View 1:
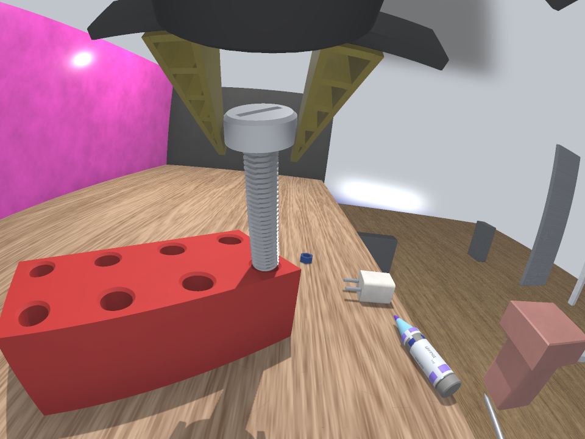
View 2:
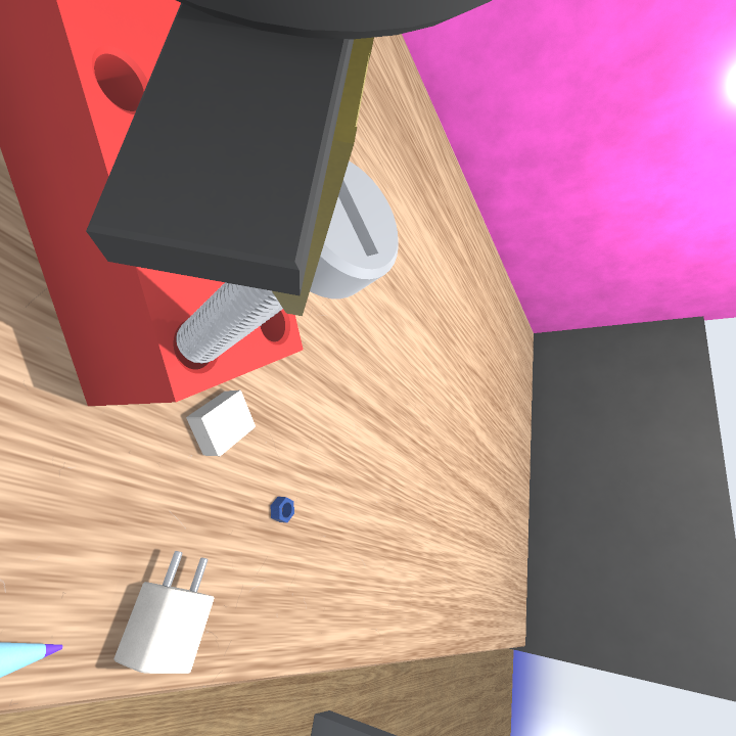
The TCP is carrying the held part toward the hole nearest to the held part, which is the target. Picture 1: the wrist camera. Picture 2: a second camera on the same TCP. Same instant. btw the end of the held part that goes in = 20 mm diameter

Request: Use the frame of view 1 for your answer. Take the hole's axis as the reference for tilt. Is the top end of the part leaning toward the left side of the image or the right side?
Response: Left side

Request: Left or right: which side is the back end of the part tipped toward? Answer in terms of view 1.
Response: Left

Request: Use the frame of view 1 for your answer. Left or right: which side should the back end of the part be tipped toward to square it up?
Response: Right

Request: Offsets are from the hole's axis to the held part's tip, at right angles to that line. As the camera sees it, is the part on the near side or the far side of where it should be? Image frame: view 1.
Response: the near side

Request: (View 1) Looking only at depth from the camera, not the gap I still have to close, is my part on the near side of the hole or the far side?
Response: It's on the near side.

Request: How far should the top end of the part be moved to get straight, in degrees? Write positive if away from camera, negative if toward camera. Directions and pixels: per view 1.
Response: +21°
